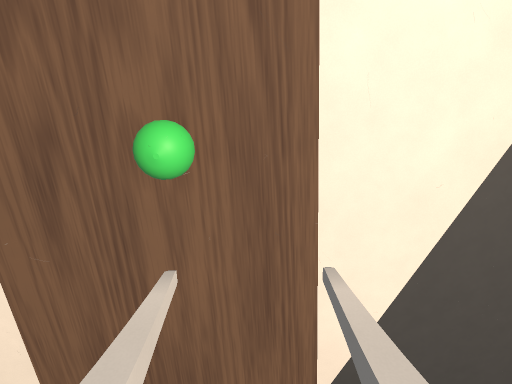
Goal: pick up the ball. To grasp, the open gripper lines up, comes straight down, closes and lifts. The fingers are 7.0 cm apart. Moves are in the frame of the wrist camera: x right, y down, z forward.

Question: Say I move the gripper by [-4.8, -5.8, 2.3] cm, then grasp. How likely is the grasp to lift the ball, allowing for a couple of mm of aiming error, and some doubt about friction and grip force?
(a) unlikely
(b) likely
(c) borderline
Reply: b
